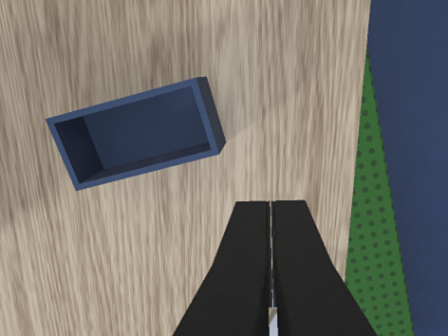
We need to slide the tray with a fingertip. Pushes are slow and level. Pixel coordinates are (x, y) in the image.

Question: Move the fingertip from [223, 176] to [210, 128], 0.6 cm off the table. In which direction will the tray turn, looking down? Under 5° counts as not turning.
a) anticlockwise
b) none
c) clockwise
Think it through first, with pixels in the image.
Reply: In the image, it goes mostly up.
The center of mass is at [145, 130]. Projected to the push's height, it's at [149, 128].
The push's line passes right of the center of mass.
Pushing up, right of the center of mass, turns it counterclockwise.
Answer: a
